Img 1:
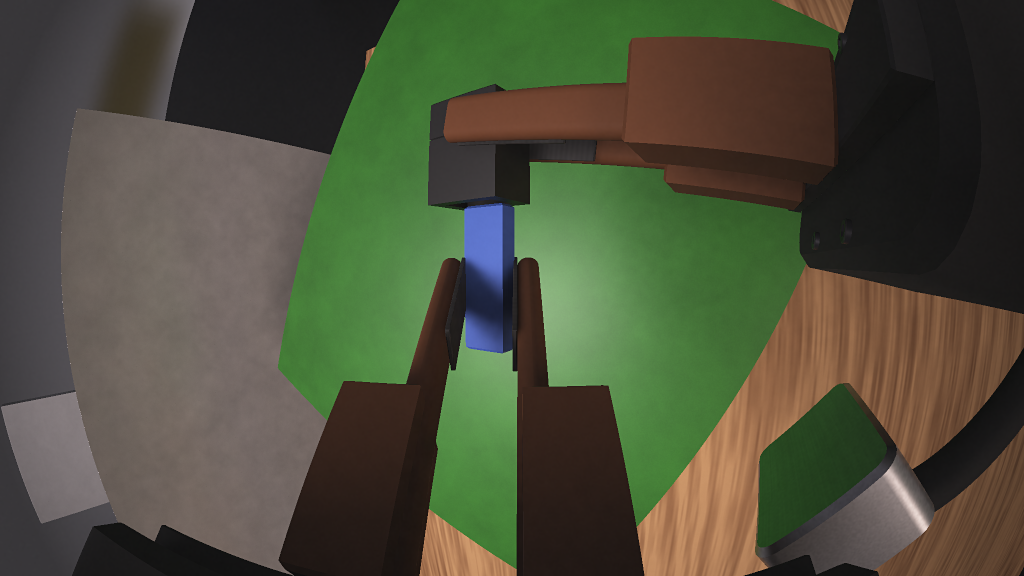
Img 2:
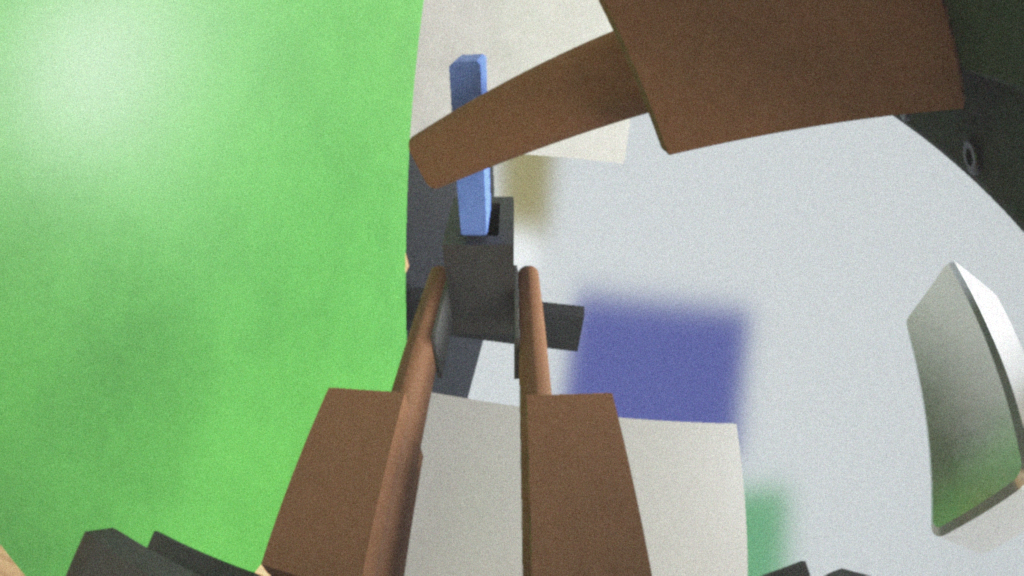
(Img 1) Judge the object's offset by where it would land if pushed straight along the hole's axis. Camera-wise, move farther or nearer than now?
Farther
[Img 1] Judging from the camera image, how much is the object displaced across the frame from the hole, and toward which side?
3.4 mm toward the right
